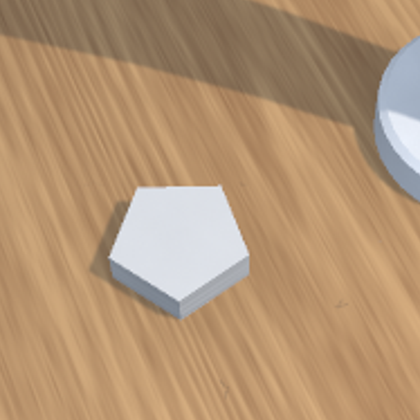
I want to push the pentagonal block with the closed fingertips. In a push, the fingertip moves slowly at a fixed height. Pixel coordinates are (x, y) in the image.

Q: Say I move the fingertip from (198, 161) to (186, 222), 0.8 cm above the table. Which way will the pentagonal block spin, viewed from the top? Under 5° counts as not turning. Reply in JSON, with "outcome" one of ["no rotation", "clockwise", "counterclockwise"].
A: {"outcome": "no rotation"}
